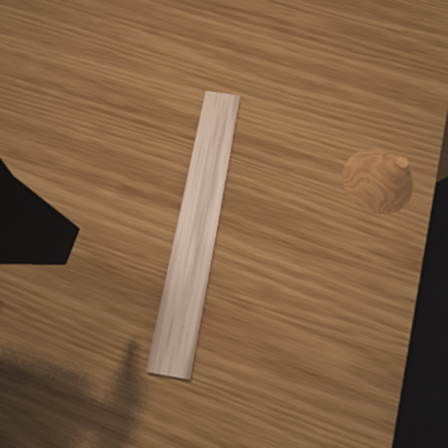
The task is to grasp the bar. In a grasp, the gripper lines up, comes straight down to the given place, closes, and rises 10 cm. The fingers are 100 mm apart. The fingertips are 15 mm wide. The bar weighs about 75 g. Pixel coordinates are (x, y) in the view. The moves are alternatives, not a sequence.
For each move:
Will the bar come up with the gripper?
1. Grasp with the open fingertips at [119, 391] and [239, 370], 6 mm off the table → No
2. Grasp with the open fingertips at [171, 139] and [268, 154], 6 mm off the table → Yes
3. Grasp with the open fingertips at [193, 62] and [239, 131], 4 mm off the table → No
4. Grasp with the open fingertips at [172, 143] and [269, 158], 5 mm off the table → Yes
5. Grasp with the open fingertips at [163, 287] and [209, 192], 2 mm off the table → No
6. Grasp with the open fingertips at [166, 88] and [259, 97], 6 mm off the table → Yes
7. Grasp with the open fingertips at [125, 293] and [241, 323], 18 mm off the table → No
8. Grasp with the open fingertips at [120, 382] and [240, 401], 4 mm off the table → No
